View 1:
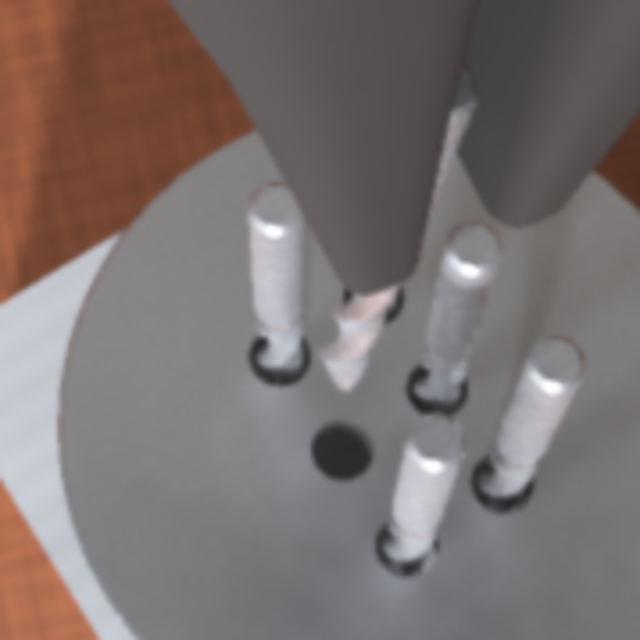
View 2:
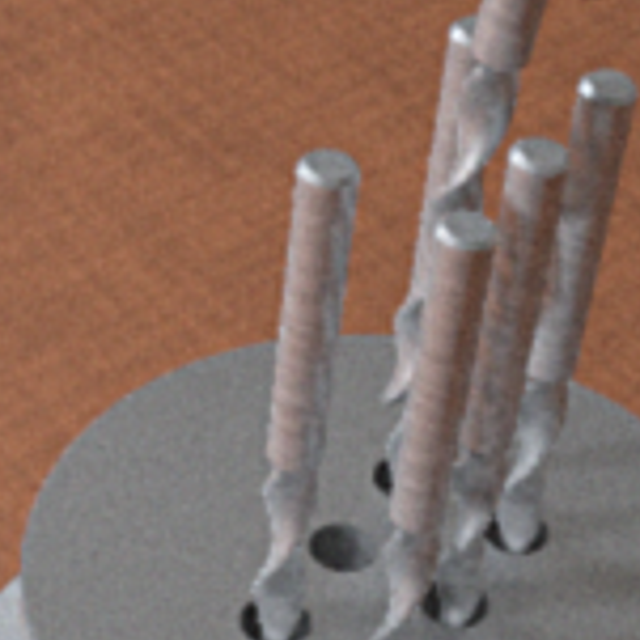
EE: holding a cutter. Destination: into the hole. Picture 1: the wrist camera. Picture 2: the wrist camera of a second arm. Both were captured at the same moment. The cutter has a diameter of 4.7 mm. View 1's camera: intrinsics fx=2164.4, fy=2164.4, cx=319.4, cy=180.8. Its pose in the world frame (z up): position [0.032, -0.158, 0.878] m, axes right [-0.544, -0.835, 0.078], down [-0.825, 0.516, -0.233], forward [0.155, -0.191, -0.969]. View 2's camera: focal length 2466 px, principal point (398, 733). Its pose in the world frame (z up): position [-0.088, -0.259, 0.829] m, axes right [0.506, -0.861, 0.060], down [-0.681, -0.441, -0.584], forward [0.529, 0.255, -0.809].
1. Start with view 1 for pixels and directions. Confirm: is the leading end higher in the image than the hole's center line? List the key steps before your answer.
Leading end at (338, 368), hole at (342, 449)
Gap along the axis ≈ 17.3 mm
Pushed straight in, it lands at (335, 410)
Its miss has a component of 39.7 px up in the image
Scale that way ≈ 9.44 px/mm
Offset = 39.7 / 9.44 = 4.2 mm
Final answer: yes

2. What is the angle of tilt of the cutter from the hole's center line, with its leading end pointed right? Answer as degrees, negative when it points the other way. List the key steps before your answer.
Leading end at (338, 368)
10 mm back along its center line: (351, 336)
If it were straight, that would be at (341, 341)
The difference has a component of 10.1 px right
At about 10.82 px/mm, that's 10.1 / 10.82 = 0.9 mm
Its back end leans asin(0.9 / 10) = 5° that way, so its leading end points left
Final answer: -5

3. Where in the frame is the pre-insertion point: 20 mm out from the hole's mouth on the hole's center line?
(347, 404)

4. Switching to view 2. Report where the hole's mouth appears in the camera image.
(342, 547)

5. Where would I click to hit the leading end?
(402, 390)

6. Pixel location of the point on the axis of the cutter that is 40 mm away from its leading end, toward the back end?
(511, 14)

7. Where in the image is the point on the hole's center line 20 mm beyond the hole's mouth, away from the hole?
(366, 382)

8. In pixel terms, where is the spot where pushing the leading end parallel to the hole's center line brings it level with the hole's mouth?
(379, 532)
